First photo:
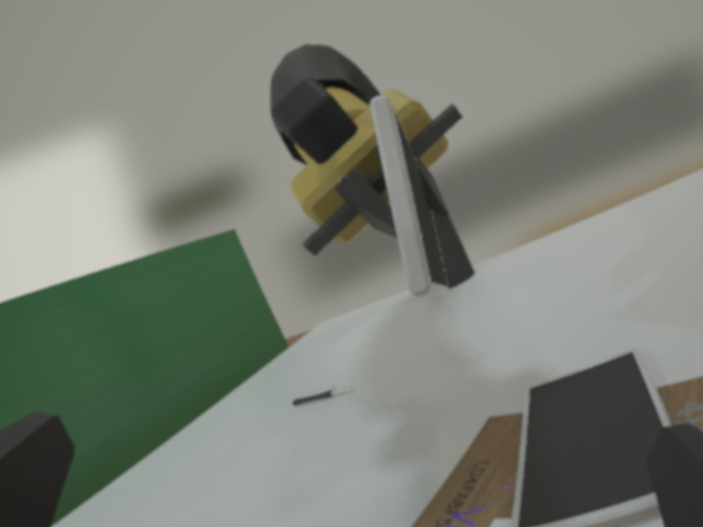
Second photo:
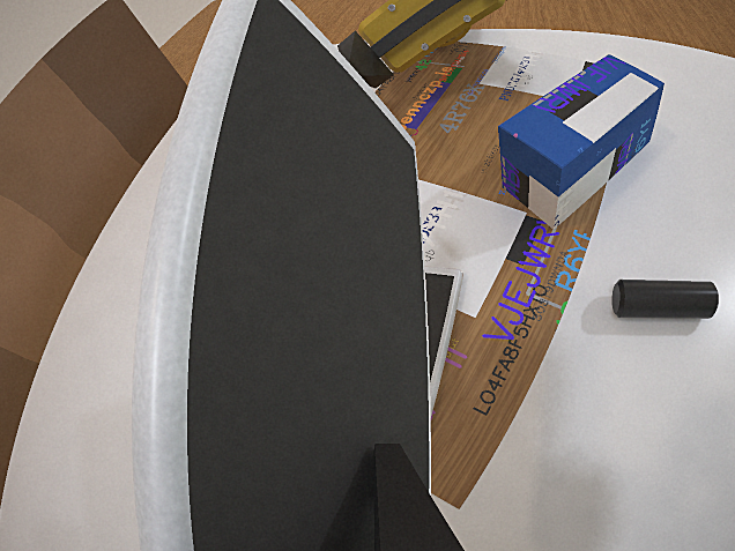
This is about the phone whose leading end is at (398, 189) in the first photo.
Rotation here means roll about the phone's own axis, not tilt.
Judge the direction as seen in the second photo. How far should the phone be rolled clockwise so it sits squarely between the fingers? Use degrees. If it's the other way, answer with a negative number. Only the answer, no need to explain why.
31
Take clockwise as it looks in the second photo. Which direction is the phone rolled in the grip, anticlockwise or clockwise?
Anticlockwise
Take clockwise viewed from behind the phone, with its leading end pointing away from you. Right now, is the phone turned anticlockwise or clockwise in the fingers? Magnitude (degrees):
31 deg anticlockwise
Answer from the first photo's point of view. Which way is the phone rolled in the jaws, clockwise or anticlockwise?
Clockwise
